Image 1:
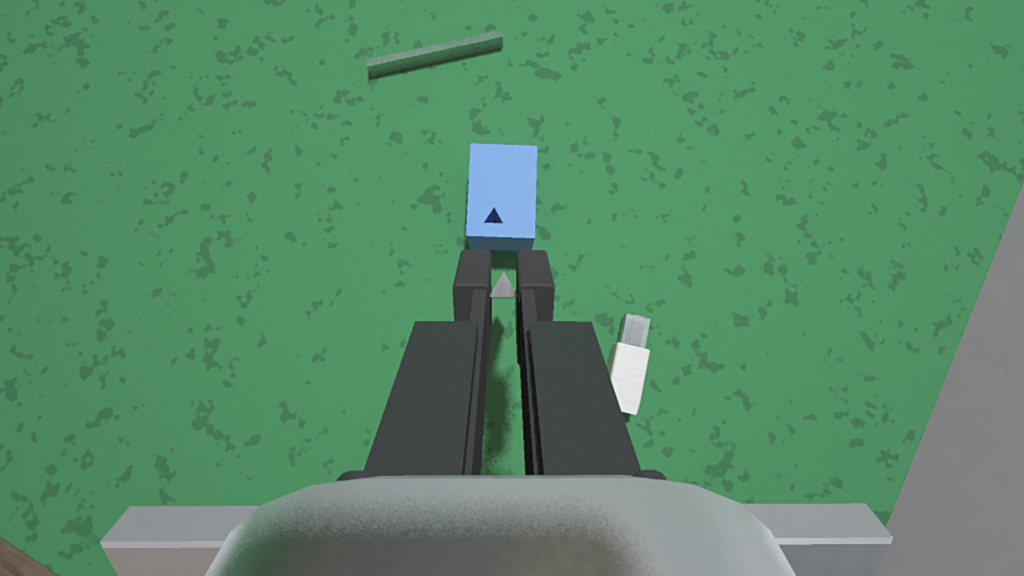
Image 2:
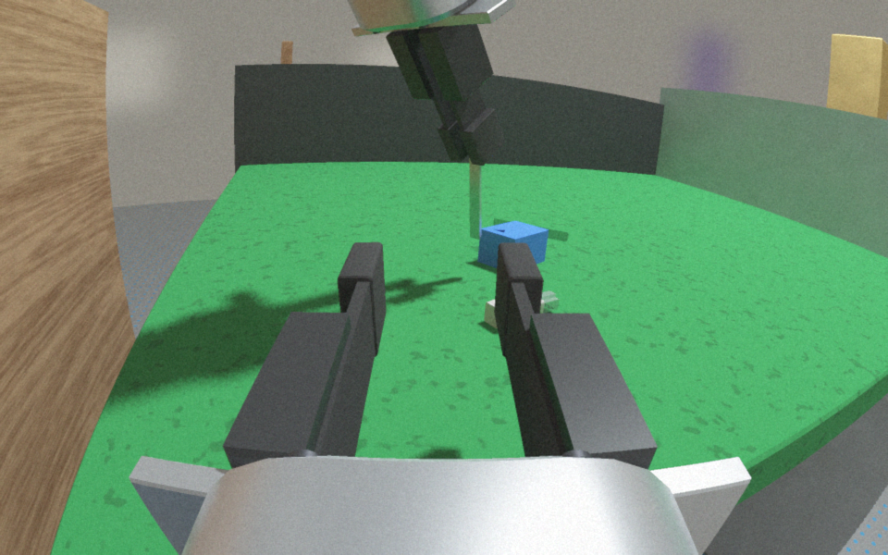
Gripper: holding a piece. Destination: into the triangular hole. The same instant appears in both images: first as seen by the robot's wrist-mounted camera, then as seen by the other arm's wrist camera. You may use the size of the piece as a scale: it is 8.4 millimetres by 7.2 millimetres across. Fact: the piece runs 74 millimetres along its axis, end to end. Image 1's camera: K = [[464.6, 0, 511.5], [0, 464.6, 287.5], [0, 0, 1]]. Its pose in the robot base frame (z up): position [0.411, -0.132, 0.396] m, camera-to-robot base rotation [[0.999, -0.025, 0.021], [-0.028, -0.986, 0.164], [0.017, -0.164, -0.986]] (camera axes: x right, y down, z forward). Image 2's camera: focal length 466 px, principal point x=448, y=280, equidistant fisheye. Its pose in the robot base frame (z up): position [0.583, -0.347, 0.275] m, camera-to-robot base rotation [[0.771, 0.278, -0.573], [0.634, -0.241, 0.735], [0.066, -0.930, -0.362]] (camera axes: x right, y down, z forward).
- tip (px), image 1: x=503, y=293
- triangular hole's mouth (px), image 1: x=493, y=217
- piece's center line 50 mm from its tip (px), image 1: x=503, y=290
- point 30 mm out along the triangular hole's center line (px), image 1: x=492, y=194
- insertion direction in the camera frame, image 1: [-0.02, 0.16, 0.99]
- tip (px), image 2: x=476, y=237
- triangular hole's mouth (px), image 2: x=501, y=230
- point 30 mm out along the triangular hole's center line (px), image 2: x=505, y=190
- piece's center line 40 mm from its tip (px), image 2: x=476, y=179
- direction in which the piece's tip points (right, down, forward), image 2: [0.02, 0.89, 0.46]
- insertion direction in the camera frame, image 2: [-0.07, 0.93, 0.36]
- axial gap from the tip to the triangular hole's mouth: 2.2 mm
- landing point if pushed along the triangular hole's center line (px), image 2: x=476, y=240
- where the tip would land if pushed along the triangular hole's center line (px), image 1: x=503, y=293
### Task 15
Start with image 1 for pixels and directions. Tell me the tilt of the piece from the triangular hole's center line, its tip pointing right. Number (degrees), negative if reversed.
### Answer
0
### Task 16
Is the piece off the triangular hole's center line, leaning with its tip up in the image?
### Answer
yes
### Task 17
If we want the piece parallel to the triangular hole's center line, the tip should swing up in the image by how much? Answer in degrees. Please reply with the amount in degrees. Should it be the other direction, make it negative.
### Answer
-8
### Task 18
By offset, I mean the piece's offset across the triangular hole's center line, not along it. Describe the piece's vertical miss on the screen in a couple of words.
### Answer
Too far down
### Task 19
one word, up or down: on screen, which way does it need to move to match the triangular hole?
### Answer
up
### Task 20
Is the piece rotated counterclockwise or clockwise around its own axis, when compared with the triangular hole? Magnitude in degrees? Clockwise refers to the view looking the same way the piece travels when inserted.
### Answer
counterclockwise, 2 deg
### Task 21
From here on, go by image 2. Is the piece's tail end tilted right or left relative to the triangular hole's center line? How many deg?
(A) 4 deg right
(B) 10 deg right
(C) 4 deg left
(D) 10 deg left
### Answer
C
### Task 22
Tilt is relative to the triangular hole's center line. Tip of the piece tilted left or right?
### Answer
Right
